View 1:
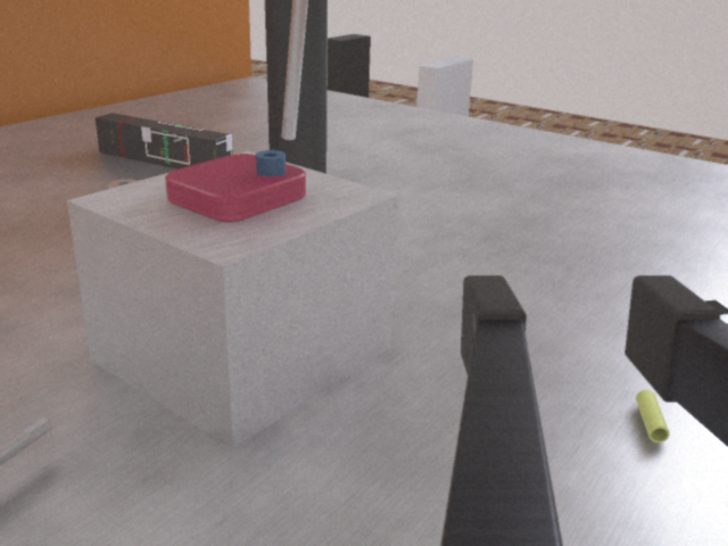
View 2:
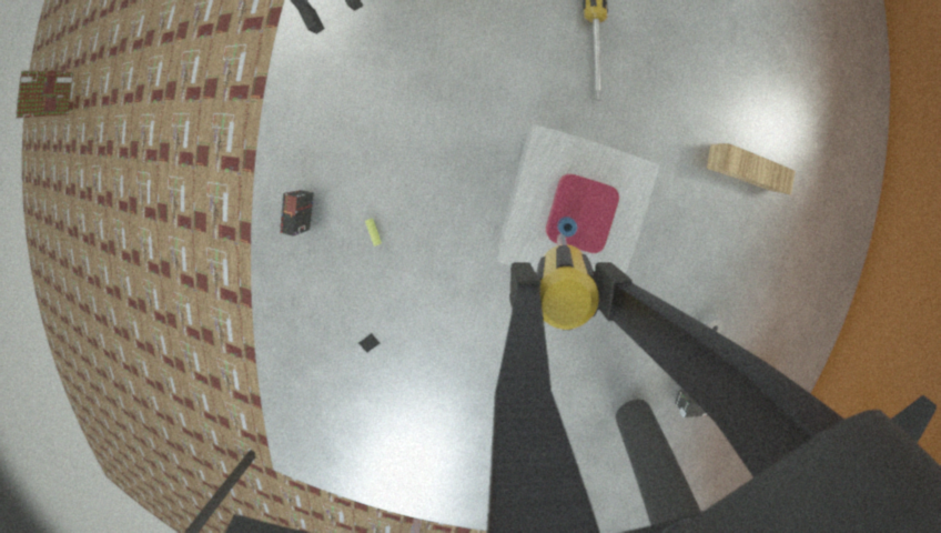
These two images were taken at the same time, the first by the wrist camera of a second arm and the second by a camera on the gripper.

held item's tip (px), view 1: (288, 138)
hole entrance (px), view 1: (270, 154)
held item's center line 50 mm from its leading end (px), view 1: (298, 23)
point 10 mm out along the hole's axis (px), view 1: (270, 132)
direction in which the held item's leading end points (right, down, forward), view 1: [-0.13, 0.85, 0.50]
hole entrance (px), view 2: (568, 227)
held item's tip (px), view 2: (561, 237)
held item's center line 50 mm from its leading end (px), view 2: (562, 252)
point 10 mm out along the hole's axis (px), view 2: (570, 230)
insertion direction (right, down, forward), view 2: [0.11, -0.27, 0.96]
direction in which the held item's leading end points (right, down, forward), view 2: [0.24, -0.23, 0.94]
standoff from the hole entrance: 7 mm
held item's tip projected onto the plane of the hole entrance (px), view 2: (559, 235)
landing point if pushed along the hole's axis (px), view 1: (288, 152)
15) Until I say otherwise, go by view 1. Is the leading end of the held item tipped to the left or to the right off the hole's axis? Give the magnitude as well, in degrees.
left, 5°
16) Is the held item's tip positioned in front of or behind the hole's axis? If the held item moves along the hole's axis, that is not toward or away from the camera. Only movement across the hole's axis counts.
behind
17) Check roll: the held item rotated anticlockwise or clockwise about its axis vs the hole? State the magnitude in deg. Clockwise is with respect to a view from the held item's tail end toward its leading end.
Can't tell exactly from this view: somewhere between 3° anticlockwise and 33° anticlockwise. A closer look or another angle would help.
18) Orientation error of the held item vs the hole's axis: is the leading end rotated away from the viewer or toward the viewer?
away
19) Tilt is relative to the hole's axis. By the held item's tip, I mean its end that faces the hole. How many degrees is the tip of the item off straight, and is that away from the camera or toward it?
6°, away from the camera
